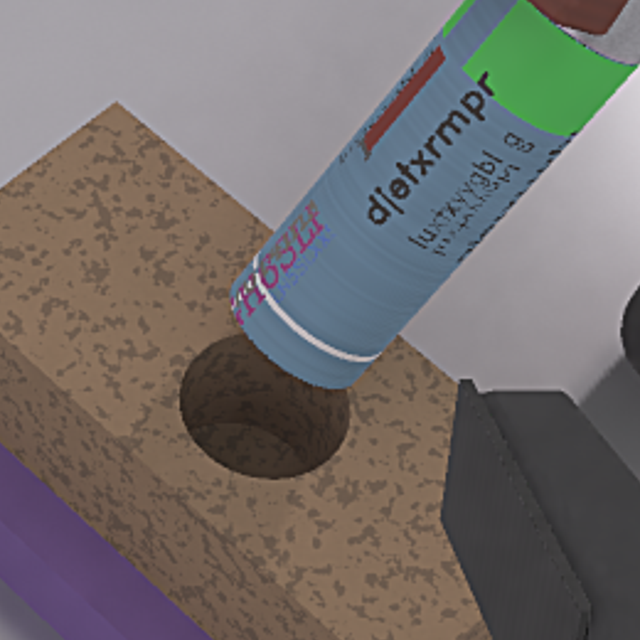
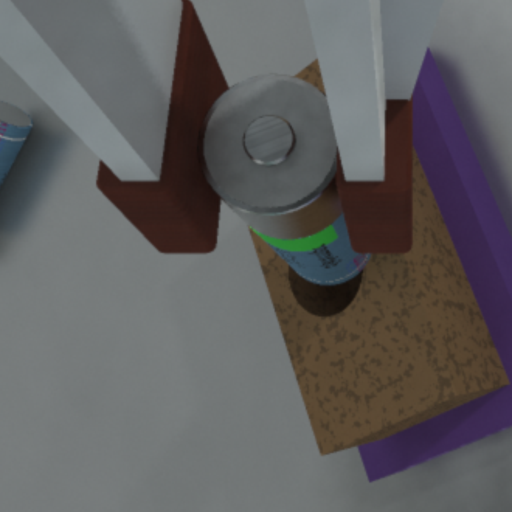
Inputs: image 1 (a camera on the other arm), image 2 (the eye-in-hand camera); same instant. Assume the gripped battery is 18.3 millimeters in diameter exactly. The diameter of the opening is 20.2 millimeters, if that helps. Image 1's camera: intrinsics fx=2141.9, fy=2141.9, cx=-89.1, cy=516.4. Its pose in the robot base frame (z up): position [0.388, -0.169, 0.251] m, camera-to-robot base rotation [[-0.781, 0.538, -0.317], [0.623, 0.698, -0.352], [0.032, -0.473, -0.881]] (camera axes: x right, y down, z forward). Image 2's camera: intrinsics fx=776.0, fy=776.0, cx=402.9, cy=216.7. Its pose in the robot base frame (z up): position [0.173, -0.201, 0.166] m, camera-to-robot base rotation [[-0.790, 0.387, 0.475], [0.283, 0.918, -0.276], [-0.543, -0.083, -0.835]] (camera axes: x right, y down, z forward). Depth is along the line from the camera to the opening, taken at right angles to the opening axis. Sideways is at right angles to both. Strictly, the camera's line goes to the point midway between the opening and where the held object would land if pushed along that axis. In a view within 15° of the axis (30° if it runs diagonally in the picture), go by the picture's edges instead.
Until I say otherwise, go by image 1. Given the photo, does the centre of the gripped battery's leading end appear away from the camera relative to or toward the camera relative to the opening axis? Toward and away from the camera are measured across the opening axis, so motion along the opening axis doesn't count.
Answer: away
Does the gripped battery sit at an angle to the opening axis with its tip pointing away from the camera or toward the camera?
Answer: toward
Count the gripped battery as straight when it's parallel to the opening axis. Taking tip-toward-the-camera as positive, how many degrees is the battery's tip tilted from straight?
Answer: 27 degrees
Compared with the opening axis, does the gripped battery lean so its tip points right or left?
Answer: left
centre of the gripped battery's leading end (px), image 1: x=292, y=333
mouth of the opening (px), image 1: x=264, y=404
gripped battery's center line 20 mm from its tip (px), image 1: x=398, y=210
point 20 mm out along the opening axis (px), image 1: x=297, y=309
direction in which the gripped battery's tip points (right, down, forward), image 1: [-0.49, 0.64, 0.60]
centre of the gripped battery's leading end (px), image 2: x=329, y=240
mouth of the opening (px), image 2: x=324, y=269
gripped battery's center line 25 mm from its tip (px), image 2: x=313, y=213
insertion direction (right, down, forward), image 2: [0.54, 0.08, 0.84]
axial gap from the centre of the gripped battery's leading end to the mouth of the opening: 4.8 mm
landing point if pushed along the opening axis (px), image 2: x=343, y=242
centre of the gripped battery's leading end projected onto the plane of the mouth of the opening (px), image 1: x=285, y=355
